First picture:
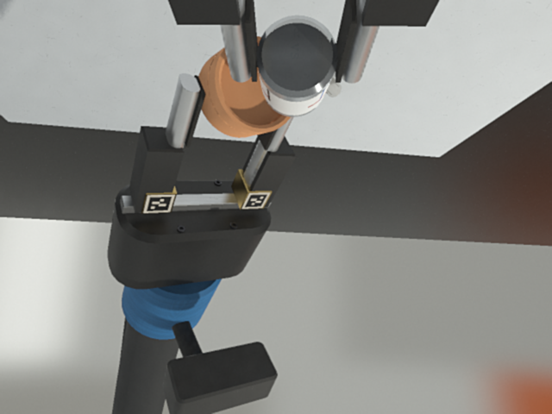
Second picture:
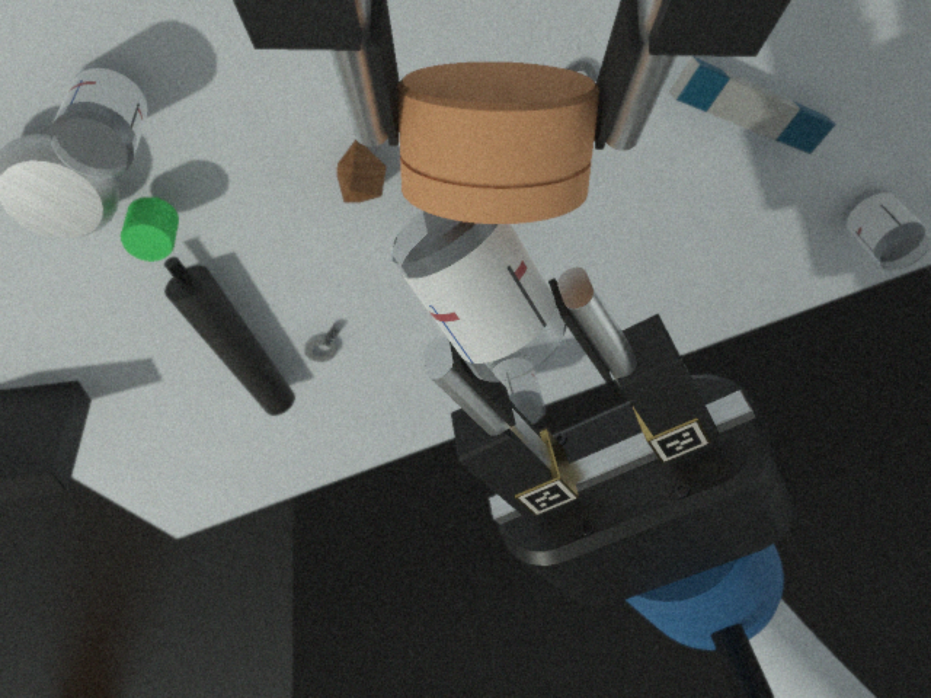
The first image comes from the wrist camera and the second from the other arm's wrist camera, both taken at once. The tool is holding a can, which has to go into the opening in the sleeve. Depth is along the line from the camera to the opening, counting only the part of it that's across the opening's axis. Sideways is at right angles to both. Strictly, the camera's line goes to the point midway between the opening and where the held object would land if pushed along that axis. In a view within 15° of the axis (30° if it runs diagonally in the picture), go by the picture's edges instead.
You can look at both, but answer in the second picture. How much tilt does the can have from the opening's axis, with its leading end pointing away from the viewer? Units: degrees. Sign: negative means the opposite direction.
0

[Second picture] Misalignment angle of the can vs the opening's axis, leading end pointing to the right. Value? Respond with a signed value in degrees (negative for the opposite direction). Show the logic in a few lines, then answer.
Leading end at [436, 218]
30 mm back along its center line: [497, 311]
If it were straight, that would be at [437, 325]
The difference has a component of 59.8 px to the right
At about 3.8 px/mm, that's 59.8 / 3.8 = 15.7 mm
Its rear end leans asin(15.7 / 30) = 32° that way, so its leading end points to the left
So: -32

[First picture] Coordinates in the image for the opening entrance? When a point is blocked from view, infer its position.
[259, 84]

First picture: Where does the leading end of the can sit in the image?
[293, 85]

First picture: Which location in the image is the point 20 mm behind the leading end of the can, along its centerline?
[295, 73]

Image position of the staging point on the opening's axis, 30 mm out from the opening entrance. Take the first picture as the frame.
[295, 67]

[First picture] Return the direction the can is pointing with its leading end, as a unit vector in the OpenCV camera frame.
[0.01, -0.05, 1.00]

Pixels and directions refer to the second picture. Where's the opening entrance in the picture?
[494, 187]

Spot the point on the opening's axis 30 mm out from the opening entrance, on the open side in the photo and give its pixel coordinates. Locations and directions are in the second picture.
[490, 299]

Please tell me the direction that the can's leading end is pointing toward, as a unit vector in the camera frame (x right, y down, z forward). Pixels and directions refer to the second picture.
[-0.51, -0.72, -0.47]

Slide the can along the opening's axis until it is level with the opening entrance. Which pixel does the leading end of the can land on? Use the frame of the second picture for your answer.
[435, 187]

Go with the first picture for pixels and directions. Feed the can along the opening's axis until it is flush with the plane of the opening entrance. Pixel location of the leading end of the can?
[284, 89]
